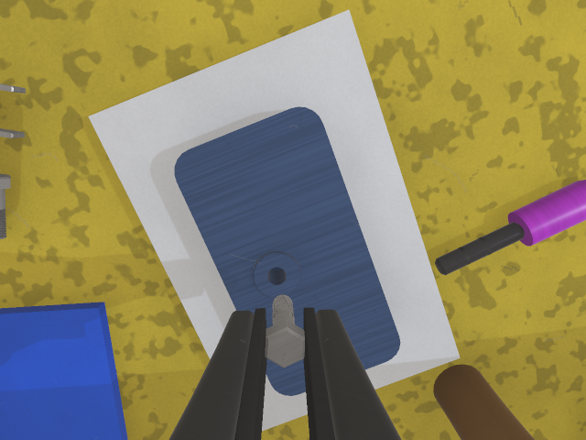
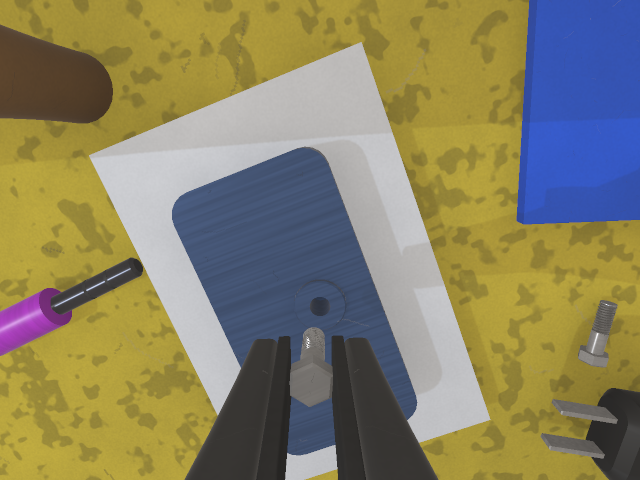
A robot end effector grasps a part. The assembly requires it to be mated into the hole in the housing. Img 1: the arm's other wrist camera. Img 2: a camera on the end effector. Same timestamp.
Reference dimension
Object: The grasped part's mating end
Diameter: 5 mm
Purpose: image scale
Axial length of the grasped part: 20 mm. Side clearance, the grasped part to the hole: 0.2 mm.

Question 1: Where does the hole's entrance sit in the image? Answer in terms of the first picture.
(276,276)

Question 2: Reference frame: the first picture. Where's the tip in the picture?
(282,303)

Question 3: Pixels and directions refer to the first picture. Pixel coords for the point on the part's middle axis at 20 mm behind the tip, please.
(285,348)

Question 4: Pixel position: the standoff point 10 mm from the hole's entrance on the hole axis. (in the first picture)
(277,290)

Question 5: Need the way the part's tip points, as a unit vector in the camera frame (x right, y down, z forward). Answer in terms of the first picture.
[-0.05, -0.24, 0.97]

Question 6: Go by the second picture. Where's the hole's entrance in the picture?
(320,306)

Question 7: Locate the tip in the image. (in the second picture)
(313,336)

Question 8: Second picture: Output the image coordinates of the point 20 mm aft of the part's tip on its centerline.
(311,386)

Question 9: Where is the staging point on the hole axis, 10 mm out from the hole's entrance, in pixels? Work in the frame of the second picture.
(319,322)

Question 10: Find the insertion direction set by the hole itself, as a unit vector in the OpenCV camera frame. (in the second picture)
[0.01, -0.23, 0.97]

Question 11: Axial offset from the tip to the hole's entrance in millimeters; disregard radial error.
18.0 mm

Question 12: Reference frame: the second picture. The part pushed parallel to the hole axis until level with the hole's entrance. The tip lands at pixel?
(315,306)

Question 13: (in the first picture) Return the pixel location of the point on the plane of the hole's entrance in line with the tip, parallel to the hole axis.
(280,275)

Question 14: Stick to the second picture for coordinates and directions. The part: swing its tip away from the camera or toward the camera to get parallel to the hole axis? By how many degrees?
0°

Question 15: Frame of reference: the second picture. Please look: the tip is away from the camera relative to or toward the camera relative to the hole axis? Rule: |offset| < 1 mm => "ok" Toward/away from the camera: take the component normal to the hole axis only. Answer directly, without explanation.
ok

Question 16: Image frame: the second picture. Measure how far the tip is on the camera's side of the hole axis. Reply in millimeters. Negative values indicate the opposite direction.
-0.1

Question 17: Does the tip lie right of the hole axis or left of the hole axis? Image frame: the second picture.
Left

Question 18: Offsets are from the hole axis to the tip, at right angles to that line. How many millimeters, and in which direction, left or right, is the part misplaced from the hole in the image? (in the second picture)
1.1 mm, left

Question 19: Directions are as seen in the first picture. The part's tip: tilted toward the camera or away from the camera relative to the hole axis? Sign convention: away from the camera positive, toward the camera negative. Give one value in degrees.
0
